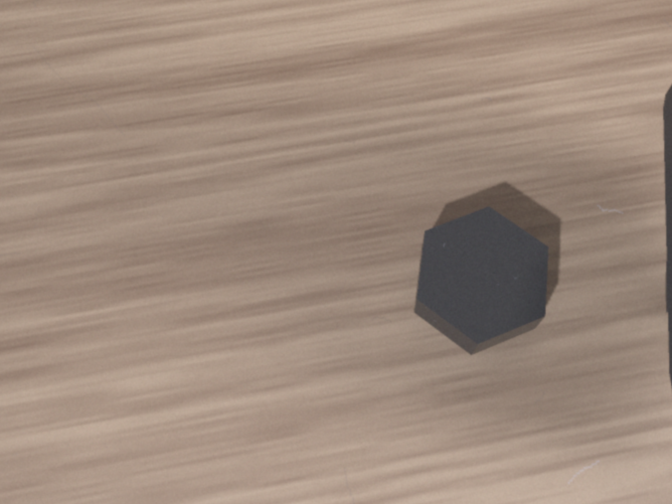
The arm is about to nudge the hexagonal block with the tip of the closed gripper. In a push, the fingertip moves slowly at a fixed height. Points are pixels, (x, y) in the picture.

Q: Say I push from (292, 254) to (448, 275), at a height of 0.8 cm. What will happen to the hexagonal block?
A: It slides along with almost no turn.
